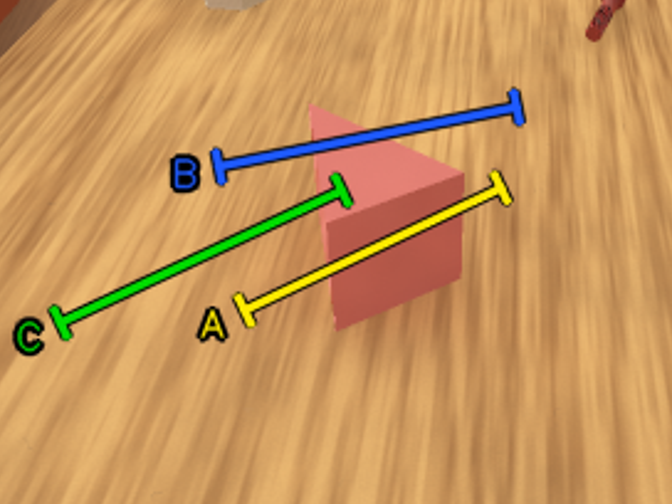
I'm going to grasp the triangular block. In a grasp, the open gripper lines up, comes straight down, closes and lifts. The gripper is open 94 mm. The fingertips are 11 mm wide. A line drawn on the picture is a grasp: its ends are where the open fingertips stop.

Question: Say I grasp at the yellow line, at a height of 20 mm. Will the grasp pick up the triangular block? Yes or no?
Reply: Yes
